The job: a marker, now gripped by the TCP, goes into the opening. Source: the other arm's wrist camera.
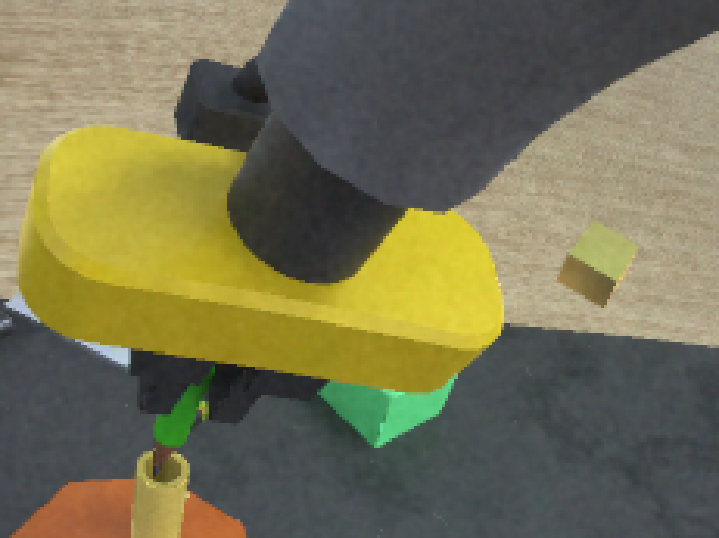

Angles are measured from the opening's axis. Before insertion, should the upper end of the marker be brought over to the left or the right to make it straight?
left
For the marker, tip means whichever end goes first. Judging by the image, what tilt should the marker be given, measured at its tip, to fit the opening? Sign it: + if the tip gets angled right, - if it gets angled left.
10°
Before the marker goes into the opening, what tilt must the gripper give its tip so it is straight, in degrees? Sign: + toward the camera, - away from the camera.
-5°
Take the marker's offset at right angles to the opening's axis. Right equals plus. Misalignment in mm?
-3 mm
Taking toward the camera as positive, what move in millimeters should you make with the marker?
-4 mm
